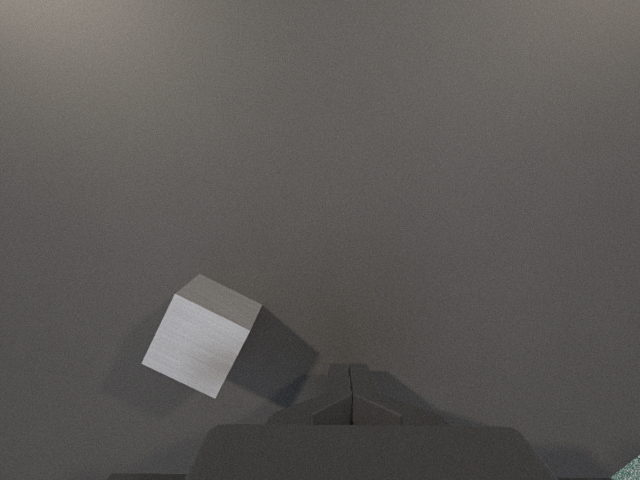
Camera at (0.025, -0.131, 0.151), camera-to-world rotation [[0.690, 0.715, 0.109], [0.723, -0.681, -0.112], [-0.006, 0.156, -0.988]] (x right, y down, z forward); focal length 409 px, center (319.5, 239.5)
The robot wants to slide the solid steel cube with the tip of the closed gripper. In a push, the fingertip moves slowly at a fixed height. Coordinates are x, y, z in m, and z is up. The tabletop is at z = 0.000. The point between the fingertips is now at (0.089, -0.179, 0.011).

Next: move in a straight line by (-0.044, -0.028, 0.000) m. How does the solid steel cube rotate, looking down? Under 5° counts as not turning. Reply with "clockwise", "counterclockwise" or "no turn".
clockwise

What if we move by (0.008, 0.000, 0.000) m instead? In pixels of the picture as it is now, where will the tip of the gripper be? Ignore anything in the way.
(362, 406)

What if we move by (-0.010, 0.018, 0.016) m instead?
(371, 361)
